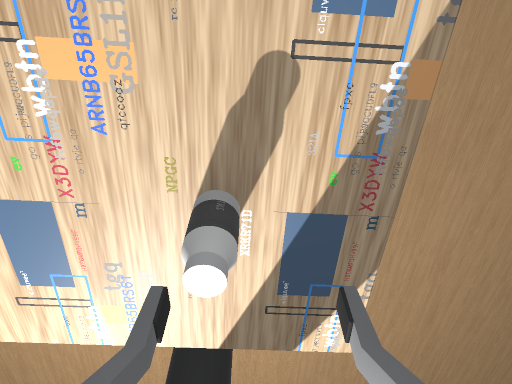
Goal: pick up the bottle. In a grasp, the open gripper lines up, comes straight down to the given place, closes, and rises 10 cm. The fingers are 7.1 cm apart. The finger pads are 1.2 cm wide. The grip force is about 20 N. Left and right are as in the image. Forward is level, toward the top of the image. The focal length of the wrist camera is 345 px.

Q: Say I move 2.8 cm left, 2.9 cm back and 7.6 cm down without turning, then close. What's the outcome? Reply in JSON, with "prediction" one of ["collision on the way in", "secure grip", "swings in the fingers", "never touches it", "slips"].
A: {"prediction": "slips"}

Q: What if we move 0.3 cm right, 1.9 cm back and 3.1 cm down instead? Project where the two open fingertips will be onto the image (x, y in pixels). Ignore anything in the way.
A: (191, 277) and (326, 277)

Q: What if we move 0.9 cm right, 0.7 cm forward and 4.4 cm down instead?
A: (201, 222) and (338, 222)
